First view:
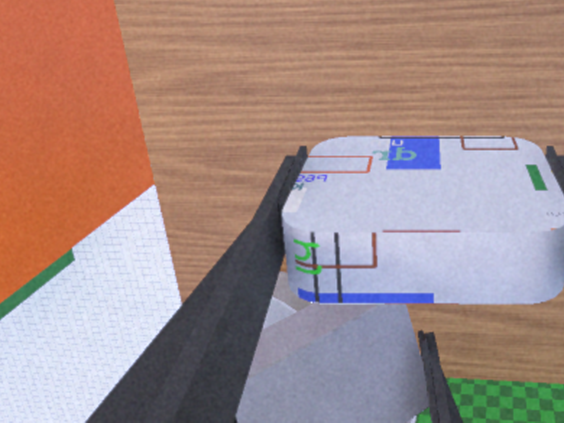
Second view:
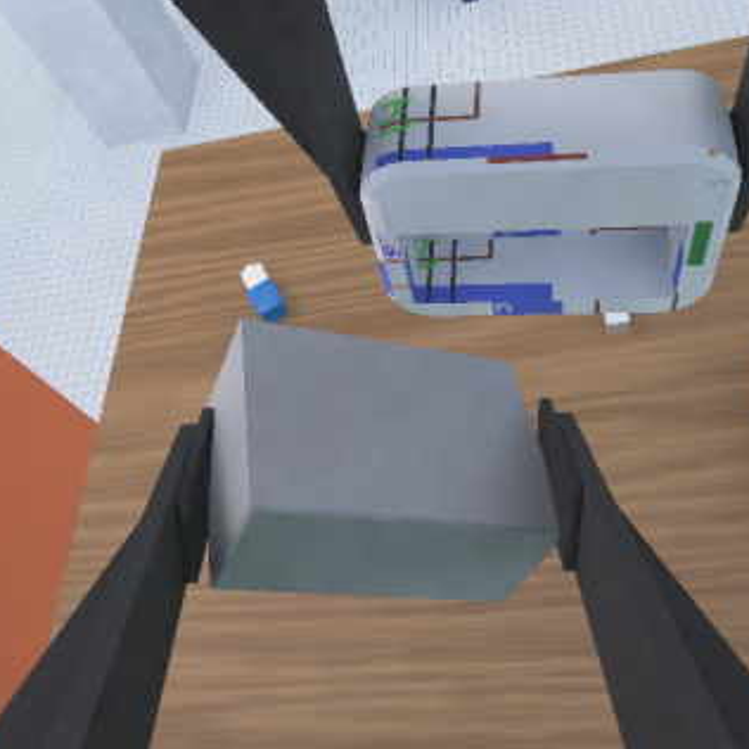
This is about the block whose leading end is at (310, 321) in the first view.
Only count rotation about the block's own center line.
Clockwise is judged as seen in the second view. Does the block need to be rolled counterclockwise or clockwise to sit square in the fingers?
counterclockwise

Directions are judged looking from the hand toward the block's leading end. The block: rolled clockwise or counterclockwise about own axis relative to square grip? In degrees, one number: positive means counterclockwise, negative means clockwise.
-22.5

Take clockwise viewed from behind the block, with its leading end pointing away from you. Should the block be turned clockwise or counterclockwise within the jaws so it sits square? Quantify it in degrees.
22.5° counterclockwise

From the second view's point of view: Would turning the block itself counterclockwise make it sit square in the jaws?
yes
